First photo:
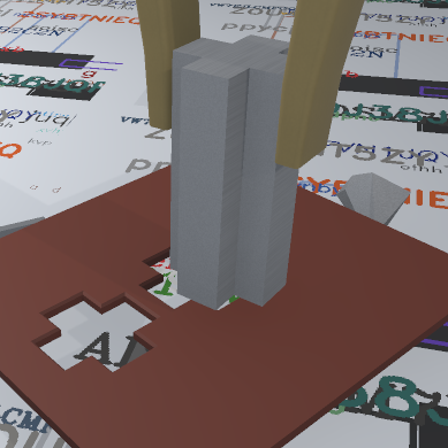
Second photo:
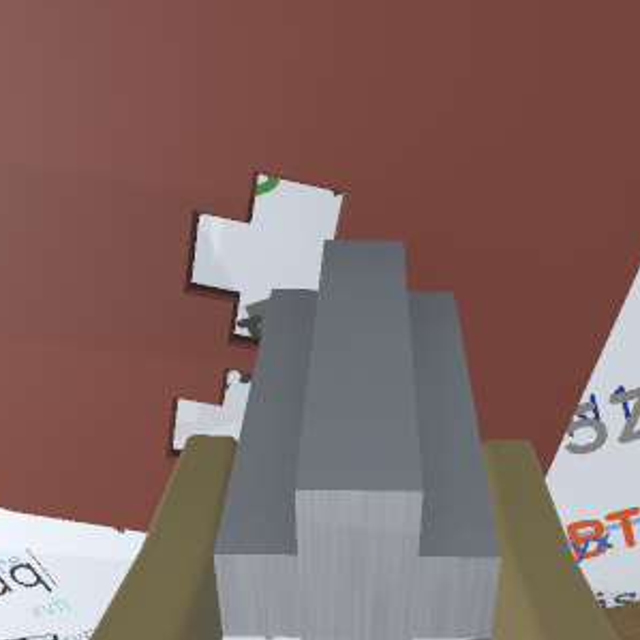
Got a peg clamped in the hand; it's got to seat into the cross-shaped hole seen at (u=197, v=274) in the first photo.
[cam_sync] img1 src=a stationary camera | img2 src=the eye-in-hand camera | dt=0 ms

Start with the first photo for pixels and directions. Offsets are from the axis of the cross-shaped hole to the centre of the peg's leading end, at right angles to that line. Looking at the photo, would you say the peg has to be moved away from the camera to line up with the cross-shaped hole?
Yes
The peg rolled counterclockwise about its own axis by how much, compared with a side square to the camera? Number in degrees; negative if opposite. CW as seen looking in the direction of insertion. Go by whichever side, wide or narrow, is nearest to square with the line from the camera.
-31
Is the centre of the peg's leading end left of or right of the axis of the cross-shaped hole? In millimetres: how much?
right, 11.4 mm
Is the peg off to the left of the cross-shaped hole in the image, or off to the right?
It's off to the right.
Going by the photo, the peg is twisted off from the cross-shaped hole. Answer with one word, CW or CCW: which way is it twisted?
CCW
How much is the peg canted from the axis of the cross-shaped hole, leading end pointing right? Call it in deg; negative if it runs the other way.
-1
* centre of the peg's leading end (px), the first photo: (226, 276)
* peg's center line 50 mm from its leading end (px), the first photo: (234, 154)
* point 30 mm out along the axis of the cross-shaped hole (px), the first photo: (198, 209)
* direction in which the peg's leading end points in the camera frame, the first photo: [0.03, 0.83, 0.55]
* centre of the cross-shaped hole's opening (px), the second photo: (285, 272)
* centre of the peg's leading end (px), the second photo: (362, 324)
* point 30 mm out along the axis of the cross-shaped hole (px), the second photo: (273, 338)
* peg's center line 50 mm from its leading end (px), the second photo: (360, 457)
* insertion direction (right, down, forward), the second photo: [-0.01, -0.59, 0.81]
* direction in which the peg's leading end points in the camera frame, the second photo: [-0.01, -0.57, 0.82]
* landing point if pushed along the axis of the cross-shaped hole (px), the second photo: (362, 302)
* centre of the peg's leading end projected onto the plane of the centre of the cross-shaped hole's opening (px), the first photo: (225, 299)
